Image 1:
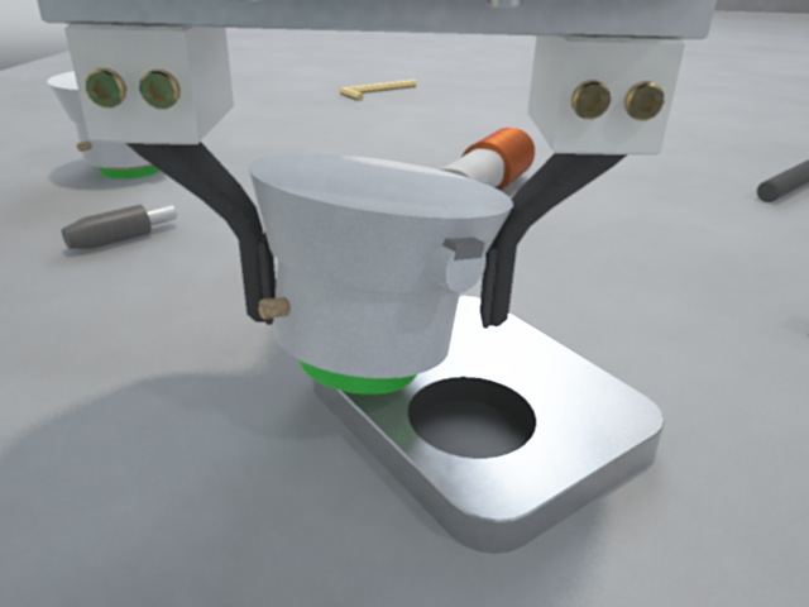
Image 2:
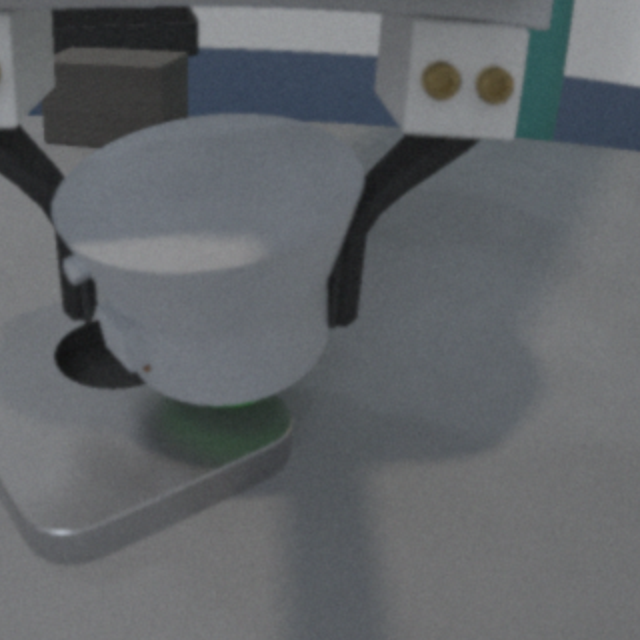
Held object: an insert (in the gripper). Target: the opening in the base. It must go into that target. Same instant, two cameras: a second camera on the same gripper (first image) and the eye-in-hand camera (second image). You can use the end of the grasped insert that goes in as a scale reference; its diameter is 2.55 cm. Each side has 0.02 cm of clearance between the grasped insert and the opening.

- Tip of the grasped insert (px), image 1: [358, 364]
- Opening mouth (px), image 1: [472, 413]
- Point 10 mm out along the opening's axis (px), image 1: [475, 372]
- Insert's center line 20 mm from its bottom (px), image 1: [370, 274]
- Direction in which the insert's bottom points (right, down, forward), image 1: [-0.14, 0.92, 0.36]
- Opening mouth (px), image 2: [117, 350]
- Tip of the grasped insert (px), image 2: [231, 359]
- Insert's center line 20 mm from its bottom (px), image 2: [219, 273]
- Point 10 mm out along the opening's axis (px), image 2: [113, 308]
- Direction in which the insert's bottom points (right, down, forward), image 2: [0.10, 0.78, 0.62]
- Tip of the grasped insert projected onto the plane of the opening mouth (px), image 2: [230, 381]
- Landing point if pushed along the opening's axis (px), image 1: [358, 383]
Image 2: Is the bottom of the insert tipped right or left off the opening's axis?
Right
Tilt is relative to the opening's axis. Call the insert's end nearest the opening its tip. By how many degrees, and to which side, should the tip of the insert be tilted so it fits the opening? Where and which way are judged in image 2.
7.6° to the left
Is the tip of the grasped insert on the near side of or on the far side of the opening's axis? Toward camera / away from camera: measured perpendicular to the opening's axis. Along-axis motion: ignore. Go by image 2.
Near side
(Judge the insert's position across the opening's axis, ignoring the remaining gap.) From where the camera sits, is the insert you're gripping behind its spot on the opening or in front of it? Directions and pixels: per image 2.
In front
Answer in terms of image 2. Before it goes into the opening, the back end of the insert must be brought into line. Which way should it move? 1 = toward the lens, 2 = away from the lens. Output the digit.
2
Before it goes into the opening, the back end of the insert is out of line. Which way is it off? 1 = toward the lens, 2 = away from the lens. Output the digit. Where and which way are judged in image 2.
1
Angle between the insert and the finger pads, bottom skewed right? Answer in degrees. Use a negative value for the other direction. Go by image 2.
+6.9
